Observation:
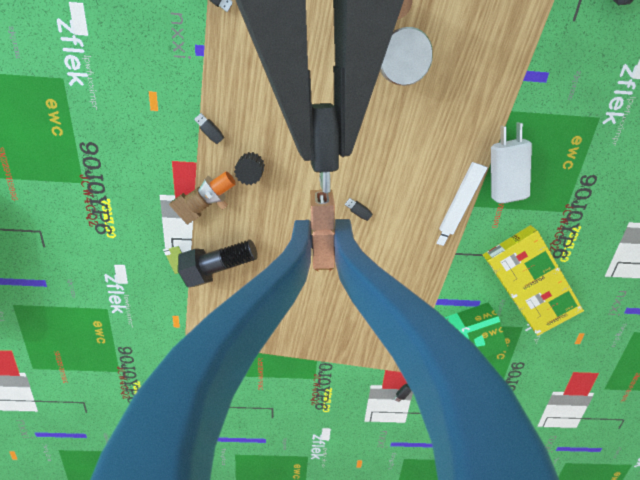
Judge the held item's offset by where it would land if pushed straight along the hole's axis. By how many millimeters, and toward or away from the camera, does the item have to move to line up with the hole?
4 mm toward the camera.
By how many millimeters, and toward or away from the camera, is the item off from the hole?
4 mm away from the camera.
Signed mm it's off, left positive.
-1 mm
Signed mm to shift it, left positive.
1 mm
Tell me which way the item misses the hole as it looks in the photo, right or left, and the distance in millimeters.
Right, 1 millimeter
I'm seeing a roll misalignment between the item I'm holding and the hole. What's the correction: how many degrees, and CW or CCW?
7° CW
